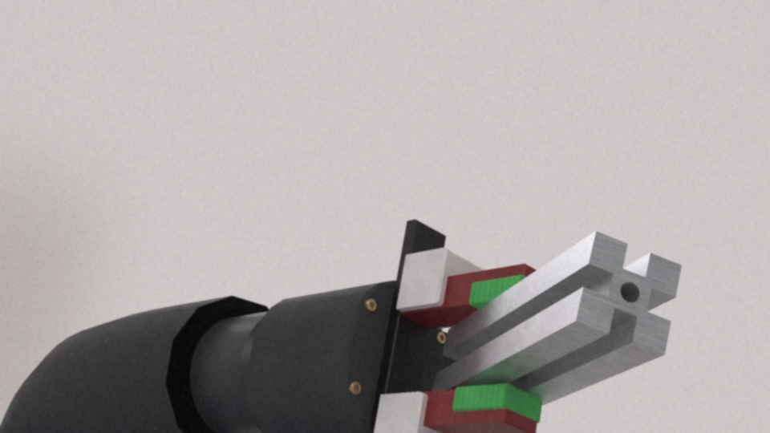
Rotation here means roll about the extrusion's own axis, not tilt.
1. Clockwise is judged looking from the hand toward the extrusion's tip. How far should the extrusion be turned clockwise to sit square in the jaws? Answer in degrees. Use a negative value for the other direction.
+6
